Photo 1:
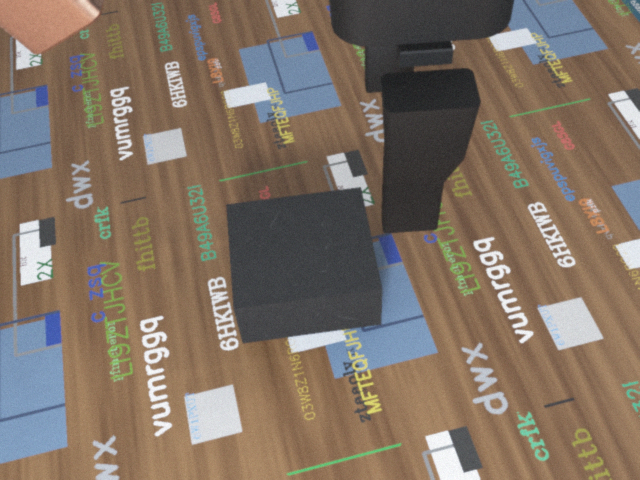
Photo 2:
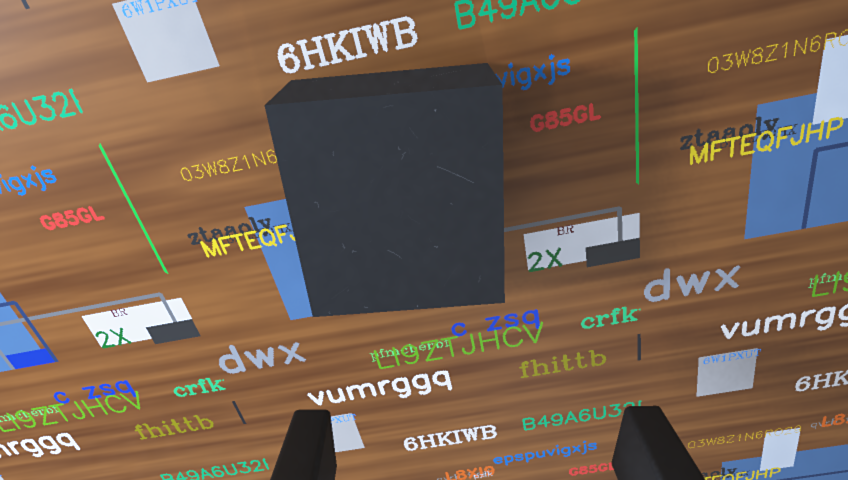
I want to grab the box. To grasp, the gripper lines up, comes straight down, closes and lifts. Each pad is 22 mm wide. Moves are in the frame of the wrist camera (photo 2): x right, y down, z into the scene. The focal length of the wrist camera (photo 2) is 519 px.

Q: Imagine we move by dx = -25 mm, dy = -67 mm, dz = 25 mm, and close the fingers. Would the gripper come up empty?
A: No.

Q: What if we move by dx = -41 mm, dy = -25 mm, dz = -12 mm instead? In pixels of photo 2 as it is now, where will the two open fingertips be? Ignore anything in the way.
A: (146, 353) and (458, 349)

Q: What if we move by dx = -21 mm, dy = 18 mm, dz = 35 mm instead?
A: (288, 454) and (513, 452)

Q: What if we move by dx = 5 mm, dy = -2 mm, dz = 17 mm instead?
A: (361, 411) and (612, 408)

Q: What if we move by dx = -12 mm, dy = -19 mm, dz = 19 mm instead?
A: (303, 348) and (551, 345)

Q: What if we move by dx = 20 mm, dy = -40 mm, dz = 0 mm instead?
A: (414, 281) and (697, 278)
